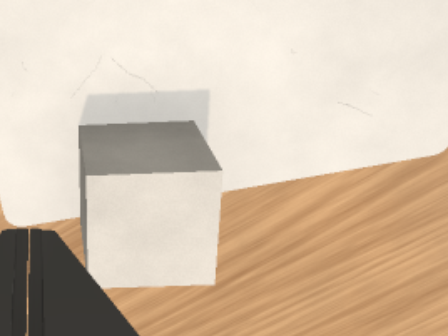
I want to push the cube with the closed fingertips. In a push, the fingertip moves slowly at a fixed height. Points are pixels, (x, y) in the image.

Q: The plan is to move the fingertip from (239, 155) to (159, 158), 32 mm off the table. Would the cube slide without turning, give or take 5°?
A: No
